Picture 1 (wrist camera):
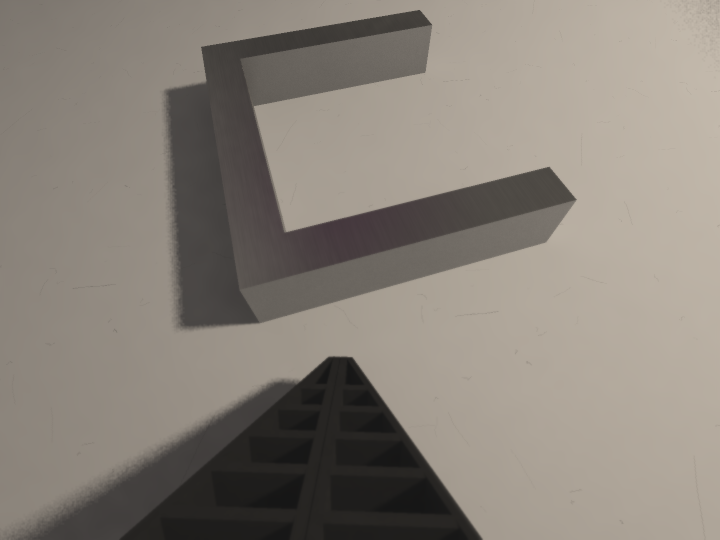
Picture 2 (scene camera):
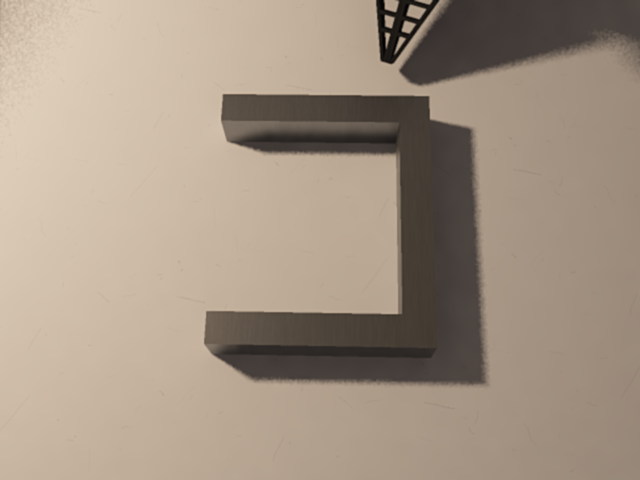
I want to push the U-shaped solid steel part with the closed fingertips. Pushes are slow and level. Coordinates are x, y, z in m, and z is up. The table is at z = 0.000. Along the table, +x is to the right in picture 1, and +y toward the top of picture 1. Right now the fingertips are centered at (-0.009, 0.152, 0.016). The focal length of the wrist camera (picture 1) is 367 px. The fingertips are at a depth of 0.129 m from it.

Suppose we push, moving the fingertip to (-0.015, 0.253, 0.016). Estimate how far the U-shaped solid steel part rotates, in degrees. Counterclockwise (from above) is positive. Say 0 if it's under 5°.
0

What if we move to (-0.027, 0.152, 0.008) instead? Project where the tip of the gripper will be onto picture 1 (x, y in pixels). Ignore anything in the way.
(293, 378)

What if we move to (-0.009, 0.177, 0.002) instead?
(344, 323)

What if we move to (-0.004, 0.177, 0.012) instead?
(354, 313)
